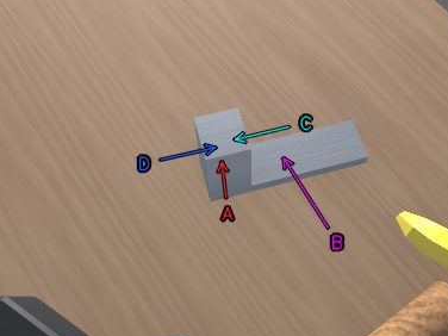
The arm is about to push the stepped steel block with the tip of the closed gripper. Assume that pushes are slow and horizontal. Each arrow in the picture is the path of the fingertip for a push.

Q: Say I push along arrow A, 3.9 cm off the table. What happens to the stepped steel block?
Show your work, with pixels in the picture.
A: The push goes from [225, 197] to [221, 162].
In the picture, it goes mostly up.
The center of mass is at [249, 155]. Projected to the push's height, it's at [248, 146].
The push's line passes left of the center of mass.
Pushing up, left of the center of mass, turns it clockwise.
Answer: It slides, and turns clockwise by about 15° (seen from above).
